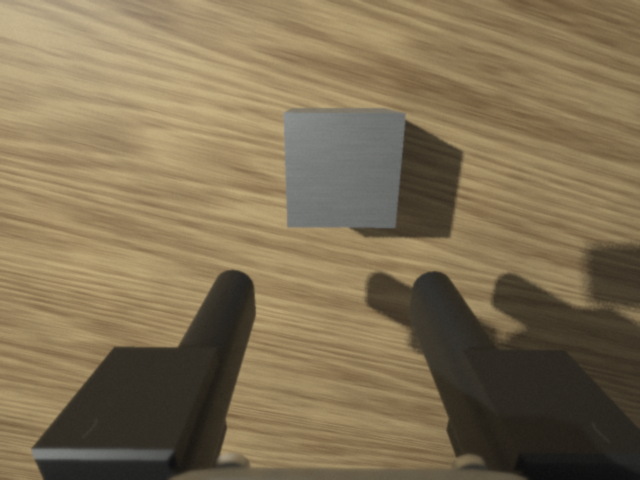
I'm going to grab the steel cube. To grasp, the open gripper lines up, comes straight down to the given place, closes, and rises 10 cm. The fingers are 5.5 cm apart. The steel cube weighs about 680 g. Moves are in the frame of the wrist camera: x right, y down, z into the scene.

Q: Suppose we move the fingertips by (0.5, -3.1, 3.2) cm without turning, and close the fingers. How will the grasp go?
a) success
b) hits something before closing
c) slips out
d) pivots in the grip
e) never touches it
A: a

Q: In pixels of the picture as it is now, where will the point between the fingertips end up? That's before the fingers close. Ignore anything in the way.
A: (341, 218)
